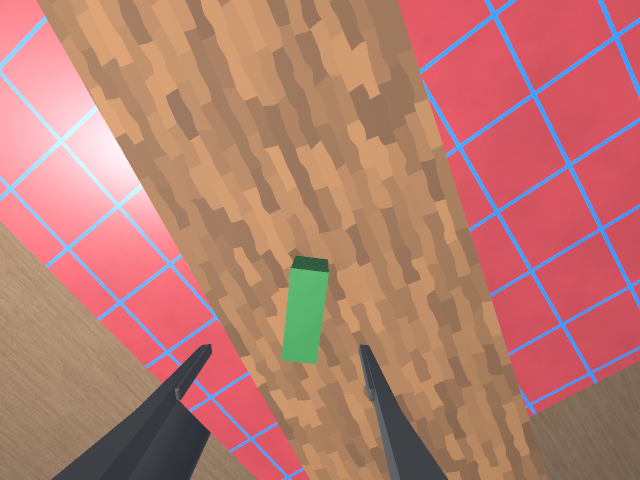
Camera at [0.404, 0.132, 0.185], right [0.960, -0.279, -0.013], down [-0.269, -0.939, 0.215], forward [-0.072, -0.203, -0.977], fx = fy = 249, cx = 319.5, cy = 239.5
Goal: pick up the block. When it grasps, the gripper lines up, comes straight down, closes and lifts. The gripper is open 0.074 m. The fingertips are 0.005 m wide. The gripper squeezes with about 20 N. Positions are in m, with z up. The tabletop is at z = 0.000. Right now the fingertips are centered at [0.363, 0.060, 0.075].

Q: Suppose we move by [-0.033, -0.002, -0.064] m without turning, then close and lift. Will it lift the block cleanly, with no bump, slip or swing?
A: No.

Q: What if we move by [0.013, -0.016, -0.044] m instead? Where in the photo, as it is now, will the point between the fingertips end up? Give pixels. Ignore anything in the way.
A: [320, 321]
